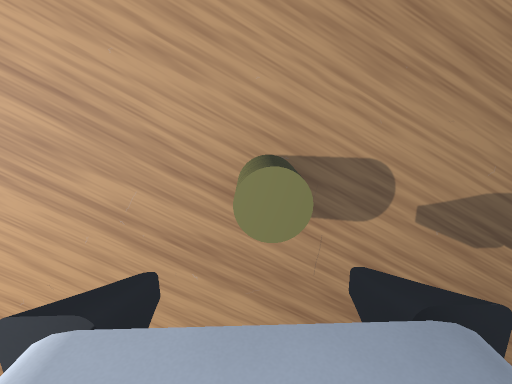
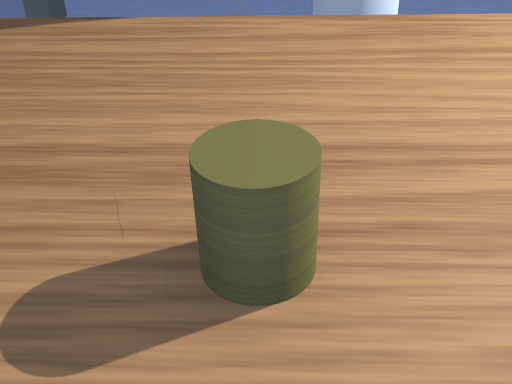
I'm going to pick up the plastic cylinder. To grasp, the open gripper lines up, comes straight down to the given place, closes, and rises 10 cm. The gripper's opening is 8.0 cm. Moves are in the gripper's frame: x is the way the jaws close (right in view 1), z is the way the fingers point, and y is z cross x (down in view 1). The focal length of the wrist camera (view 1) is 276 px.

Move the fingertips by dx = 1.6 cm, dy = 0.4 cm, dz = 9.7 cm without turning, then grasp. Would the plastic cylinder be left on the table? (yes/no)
no
